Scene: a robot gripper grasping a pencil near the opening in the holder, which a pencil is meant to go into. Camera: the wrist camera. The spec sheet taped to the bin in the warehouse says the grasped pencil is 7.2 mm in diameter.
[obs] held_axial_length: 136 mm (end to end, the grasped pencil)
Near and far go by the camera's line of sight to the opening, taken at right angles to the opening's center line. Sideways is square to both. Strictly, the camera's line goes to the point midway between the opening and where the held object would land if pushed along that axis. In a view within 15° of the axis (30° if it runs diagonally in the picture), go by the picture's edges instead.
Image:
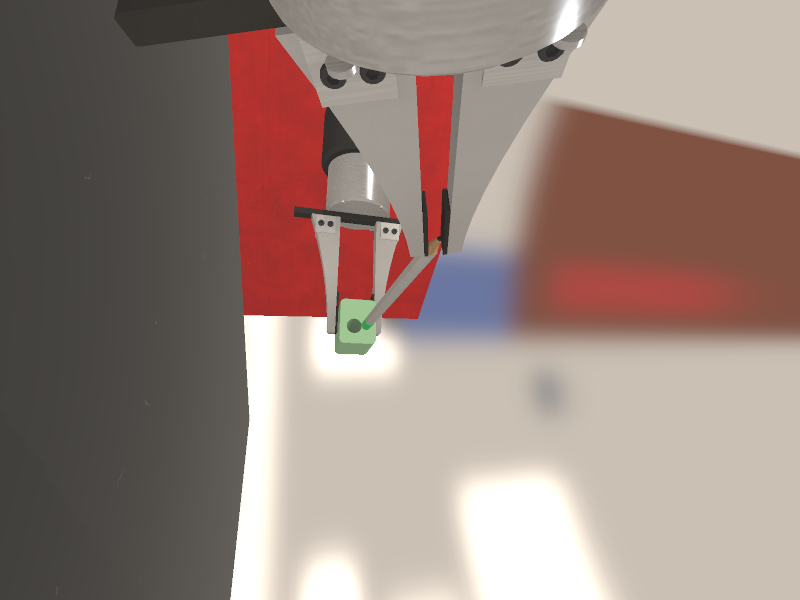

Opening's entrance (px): (354, 325)
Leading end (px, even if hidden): (365, 325)
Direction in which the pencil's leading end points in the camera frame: [-0.32, 0.34, 0.88]
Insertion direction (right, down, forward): [-0.25, 0.35, 0.90]
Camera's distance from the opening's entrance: 29.6 cm
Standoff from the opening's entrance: 16.5 mm
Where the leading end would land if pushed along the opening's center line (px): (362, 331)
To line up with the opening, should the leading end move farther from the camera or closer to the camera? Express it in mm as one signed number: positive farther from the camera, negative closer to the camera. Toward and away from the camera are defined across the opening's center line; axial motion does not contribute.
1.2
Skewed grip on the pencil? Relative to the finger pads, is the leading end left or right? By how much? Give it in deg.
Left, 23 deg
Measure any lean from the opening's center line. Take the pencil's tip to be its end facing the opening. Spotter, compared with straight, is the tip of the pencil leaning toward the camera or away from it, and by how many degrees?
Toward the camera, 2°
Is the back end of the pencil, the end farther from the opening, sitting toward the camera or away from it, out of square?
Away from it
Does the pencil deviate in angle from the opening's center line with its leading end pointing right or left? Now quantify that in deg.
Left, 4 deg
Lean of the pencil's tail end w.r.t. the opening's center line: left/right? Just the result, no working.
Right
